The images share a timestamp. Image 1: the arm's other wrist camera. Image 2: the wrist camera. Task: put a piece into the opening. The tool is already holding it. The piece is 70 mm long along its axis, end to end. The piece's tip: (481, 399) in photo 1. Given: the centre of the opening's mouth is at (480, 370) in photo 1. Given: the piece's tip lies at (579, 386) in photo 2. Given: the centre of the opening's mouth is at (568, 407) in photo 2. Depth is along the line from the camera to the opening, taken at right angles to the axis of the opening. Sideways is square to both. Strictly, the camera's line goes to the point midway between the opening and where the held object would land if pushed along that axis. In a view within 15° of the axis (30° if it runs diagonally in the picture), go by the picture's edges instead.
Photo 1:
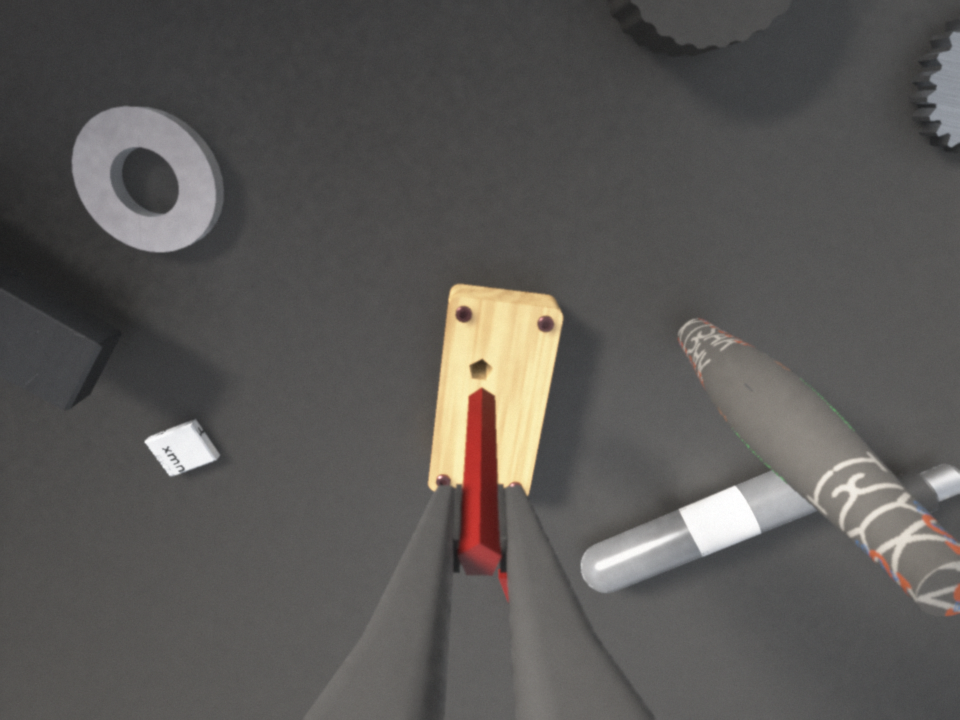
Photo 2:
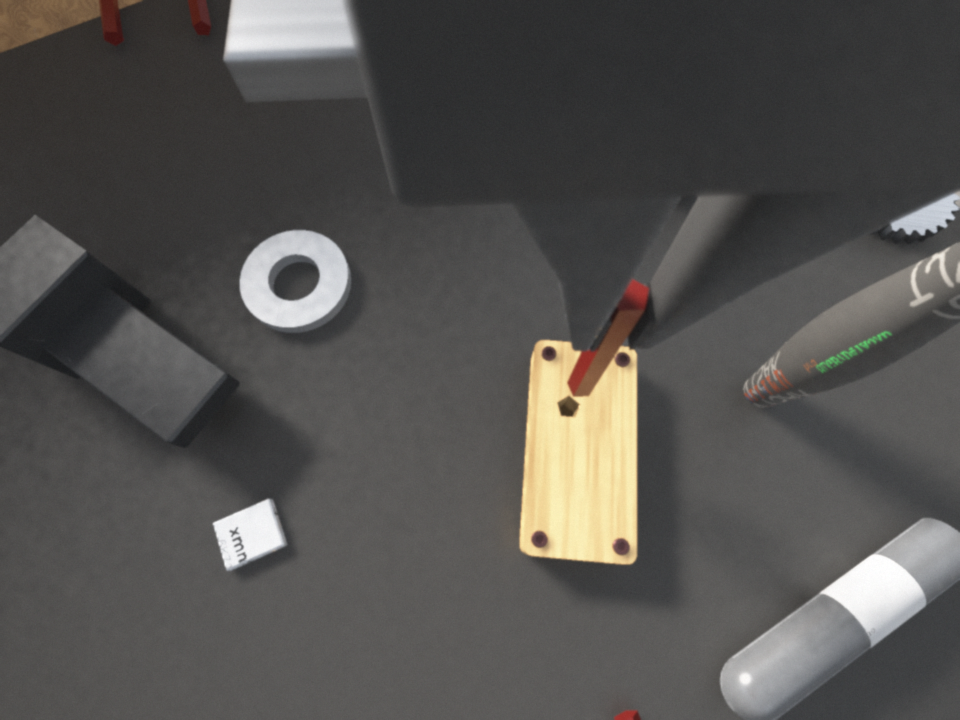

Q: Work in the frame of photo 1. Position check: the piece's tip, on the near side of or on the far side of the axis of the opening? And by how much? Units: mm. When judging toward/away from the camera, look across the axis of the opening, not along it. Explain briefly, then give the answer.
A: Photo 1: tip at (481, 399), opening at (480, 370)
Photo 2: tip at (579, 386), opening at (568, 407)
Let g be the gap along the axis, d the offset away from photo 1's camera, and s the offset to the right in photo 1
s ≈ 0.2 mm
In photo 1 it looks 9.1 mm out along the axis: 0.41 g + 0.91 d = 9.1
In photo 2 it looks 7.8 mm out along the axis: 0.28 g - 0.77 d + 0.57 s = 7.8
Solving: g = 24.5 mm, d = -1.1 mm
So: Near side, 1.1 mm
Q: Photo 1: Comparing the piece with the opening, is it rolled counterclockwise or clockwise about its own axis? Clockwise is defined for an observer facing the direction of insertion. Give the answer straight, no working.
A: Counterclockwise
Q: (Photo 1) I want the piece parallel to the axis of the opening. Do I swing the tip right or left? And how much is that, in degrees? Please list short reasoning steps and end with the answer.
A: Tip at (481, 399)
50 mm back along its center line: (480, 499)
If it were straight, that would be at (483, 499)
The difference has a component of 3.5 px left
At about 4.39 px/mm, that's 3.5 / 4.39 = 0.8 mm
Its rear end leans asin(0.8 / 50) = 1° that way, so its tip points right
So: Left, 1°
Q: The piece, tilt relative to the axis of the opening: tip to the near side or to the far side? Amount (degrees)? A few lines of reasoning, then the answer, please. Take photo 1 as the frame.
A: Tip at (481, 399)
50 mm back along its center line: (480, 499)
If it were straight, that would be at (483, 499)
The difference has a component of 0.8 px to the near side
At about 3.61 px/mm, that's 0.8 / 3.61 = 0.2 mm
Its rear end leans asin(0.2 / 50) = 0° that way
So: 0°
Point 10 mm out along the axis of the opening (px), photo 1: (480, 382)
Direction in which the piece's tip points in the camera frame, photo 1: [0.01, -0.39, 0.92]
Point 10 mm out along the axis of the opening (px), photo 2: (572, 400)
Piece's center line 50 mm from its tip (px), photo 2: (610, 329)
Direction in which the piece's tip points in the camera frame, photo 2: [0.02, 0.32, 0.95]
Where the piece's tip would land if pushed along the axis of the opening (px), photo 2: (568, 404)
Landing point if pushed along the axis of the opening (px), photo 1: (481, 367)
